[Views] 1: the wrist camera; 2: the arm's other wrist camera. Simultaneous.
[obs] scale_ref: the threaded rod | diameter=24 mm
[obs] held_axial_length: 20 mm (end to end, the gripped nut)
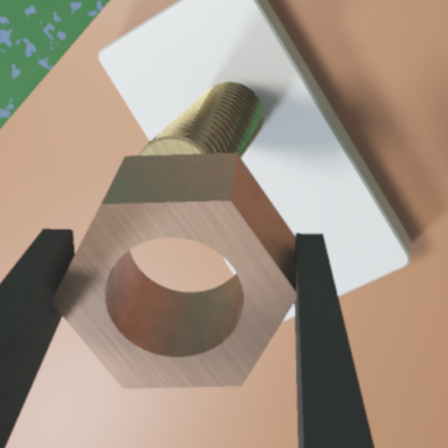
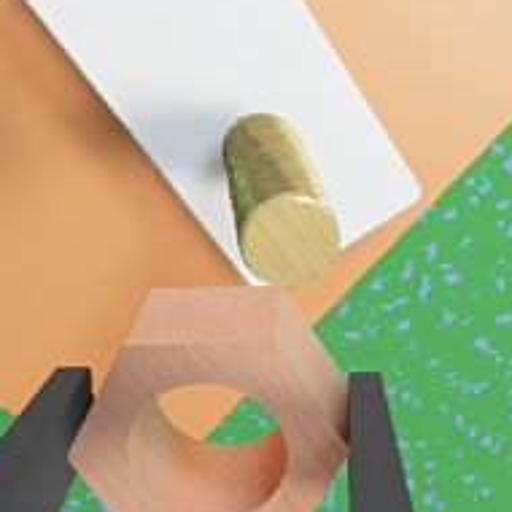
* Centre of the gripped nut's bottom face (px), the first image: (188, 239)
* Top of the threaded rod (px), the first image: (174, 177)
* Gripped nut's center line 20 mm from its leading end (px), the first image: (174, 297)
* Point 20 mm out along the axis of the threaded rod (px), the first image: (147, 206)
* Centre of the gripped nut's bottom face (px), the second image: (224, 385)
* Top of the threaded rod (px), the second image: (291, 243)
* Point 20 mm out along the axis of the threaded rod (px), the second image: (304, 286)
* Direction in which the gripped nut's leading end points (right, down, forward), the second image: [0.01, -0.31, 0.95]
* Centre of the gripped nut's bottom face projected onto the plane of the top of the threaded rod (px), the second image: (211, 268)
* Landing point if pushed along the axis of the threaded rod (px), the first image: (239, 165)

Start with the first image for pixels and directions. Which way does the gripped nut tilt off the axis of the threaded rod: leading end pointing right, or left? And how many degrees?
Left, 10°

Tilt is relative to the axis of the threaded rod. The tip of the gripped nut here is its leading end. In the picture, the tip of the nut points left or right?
left

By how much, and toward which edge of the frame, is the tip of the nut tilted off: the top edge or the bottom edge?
5° toward the top edge

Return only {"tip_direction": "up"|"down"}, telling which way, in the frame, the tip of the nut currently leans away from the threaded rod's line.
{"tip_direction": "up"}

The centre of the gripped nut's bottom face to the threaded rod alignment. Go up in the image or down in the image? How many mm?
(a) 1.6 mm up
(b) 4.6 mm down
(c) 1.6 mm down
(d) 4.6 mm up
b

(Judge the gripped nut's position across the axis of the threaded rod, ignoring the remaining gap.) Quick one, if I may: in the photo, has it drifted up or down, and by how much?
Up, 4.6 mm

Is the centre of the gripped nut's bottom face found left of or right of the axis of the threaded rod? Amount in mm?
Right, 18.2 mm

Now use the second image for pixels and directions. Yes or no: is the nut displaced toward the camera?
No

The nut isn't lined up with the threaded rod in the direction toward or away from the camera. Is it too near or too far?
Too far
